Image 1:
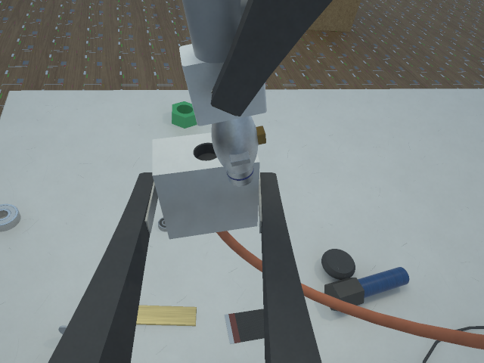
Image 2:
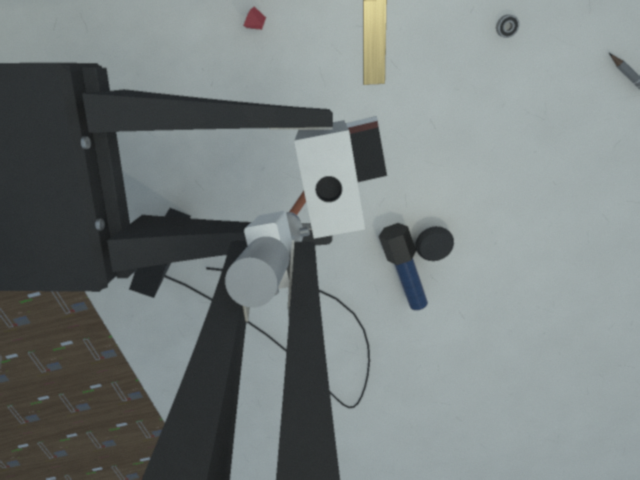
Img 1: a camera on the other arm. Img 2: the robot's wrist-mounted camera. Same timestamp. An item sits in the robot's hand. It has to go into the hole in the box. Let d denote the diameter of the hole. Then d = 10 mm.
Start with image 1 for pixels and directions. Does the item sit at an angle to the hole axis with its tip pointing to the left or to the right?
right
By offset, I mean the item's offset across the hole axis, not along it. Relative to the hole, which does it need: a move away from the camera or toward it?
away
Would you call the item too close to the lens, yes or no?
Yes
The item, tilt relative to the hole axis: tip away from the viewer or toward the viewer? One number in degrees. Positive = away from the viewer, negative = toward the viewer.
3
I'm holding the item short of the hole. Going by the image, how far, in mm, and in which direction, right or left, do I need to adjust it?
12.0 mm, left
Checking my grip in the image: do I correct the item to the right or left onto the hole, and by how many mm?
Left, 12.0 mm
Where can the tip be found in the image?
x=241, y=176
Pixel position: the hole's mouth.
x=206, y=151
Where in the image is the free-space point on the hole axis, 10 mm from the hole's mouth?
x=204, y=131
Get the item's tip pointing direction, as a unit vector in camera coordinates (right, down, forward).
[0.10, 0.64, 0.76]
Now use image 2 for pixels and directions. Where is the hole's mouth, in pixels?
x=328, y=189
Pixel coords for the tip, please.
x=289, y=223
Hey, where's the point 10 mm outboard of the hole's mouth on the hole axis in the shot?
x=329, y=195
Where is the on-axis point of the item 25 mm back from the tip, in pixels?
x=279, y=238
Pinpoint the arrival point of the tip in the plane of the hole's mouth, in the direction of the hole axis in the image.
x=289, y=222
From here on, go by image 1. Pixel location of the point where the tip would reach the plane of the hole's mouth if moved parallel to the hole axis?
x=241, y=180
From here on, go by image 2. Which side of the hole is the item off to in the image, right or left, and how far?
Left, 14.2 mm
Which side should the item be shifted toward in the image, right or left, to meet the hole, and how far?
Right, 14.2 mm
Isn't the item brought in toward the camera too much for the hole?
No
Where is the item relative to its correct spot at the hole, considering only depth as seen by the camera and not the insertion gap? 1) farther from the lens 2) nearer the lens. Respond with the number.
1
